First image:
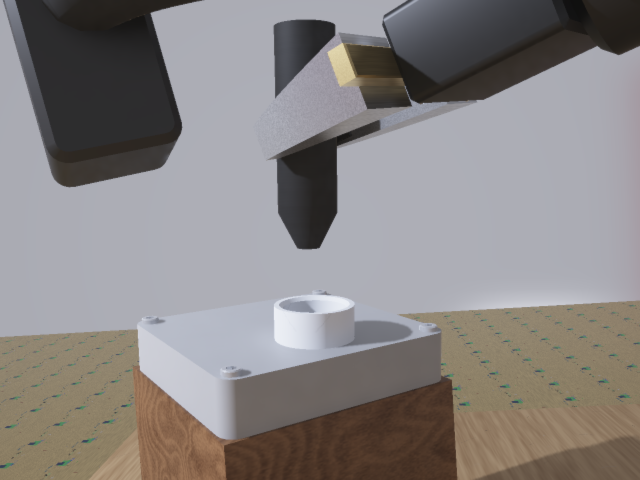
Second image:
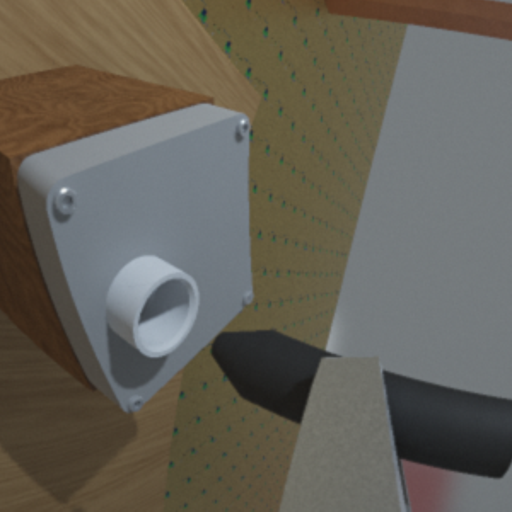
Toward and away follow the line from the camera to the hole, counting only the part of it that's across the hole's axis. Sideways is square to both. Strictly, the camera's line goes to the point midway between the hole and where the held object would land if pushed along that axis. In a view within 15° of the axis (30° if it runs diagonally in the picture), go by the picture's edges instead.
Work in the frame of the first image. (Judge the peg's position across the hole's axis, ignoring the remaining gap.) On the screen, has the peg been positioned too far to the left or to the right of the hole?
It has been positioned too far to the left.

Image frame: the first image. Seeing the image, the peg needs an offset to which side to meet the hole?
The right

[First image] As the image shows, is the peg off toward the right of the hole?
No

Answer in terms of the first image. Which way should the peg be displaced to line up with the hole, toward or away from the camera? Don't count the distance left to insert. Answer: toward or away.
away

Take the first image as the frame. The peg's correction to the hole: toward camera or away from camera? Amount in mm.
Away from camera, 3.2 mm.

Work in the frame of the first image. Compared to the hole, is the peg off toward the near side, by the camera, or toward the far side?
Toward the near side, 3.2 mm.
